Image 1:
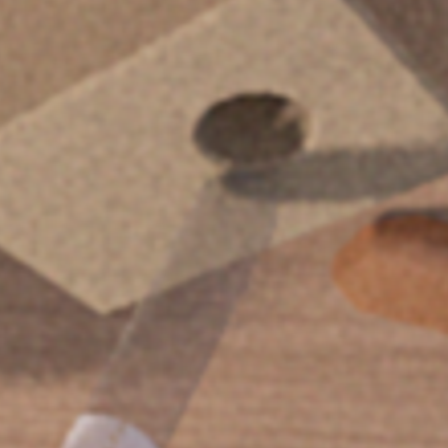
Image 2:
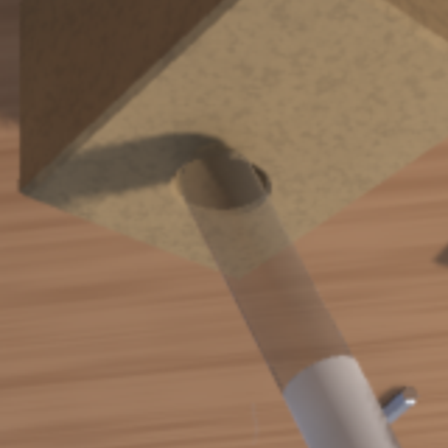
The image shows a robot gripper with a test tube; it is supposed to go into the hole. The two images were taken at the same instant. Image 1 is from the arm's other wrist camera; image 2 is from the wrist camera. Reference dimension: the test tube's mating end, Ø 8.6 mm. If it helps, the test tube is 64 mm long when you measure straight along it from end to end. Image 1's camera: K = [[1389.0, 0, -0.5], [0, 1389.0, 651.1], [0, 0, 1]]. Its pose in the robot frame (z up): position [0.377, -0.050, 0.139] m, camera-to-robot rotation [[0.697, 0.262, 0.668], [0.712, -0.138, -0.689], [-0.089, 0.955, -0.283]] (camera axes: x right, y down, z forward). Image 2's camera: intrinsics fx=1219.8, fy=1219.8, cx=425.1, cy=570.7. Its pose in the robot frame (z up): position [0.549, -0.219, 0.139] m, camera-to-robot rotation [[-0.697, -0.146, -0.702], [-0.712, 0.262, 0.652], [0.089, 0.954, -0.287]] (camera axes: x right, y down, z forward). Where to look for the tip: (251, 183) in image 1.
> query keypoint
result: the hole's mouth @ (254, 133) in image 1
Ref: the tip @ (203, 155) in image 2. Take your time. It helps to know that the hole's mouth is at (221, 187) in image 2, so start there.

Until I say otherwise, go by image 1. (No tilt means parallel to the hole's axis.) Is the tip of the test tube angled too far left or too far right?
Too far right

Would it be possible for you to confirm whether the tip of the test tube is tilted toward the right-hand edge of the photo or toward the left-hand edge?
It is tilted toward the right-hand edge.

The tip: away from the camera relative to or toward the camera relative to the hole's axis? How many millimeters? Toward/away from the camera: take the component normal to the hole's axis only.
Away, 7.1 mm

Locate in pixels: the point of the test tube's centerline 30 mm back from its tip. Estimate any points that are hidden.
(125, 428)

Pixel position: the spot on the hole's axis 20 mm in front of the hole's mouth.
(246, 318)

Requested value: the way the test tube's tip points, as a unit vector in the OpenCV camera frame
[0.45, -0.86, 0.25]

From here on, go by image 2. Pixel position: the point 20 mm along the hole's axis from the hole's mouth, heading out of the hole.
(228, 337)

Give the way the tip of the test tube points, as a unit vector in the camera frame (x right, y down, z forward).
[-0.45, -0.86, 0.27]

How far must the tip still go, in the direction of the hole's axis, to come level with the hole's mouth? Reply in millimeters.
0.5 mm

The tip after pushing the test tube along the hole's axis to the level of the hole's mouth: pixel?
(203, 151)

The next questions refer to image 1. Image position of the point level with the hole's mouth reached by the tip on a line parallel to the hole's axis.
(251, 179)
